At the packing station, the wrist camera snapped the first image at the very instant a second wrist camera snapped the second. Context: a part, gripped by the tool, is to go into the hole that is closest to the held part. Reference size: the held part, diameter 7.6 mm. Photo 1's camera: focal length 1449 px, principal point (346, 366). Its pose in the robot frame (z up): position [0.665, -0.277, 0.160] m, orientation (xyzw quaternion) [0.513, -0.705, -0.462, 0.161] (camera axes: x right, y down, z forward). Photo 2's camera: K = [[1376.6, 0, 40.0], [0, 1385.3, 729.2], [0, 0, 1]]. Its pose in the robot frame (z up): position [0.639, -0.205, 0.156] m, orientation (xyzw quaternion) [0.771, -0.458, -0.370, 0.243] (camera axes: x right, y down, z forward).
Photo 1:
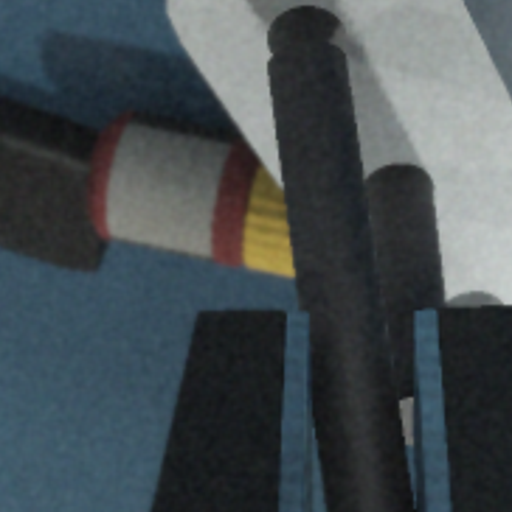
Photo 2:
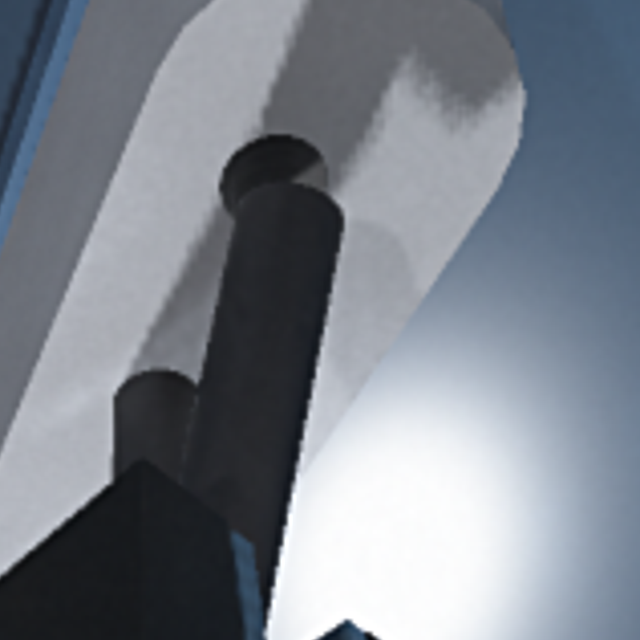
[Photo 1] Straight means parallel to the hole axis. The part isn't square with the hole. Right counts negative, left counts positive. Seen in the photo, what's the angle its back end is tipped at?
-5°

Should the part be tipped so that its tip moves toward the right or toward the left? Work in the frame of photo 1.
Its tip should move toward the right.

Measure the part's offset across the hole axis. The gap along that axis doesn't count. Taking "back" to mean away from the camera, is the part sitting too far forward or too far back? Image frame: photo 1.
too far forward

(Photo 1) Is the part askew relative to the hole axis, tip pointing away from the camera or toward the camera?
Toward

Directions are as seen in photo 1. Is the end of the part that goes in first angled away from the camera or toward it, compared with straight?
toward

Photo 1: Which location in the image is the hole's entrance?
(307, 39)

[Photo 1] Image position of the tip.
(306, 63)

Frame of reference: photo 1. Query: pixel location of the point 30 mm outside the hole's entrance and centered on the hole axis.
(315, 254)

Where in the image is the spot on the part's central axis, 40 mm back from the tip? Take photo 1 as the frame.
(363, 463)

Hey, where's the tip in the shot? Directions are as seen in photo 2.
(290, 218)

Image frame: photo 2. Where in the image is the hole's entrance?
(273, 184)

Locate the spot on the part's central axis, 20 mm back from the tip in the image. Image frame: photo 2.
(237, 473)

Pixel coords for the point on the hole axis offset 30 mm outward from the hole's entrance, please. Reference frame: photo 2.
(295, 480)

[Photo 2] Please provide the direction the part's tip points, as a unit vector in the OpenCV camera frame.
[0.22, -0.94, 0.25]

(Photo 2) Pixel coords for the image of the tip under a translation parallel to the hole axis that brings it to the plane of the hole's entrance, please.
(286, 171)

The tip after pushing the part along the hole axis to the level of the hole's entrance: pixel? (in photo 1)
(305, 28)
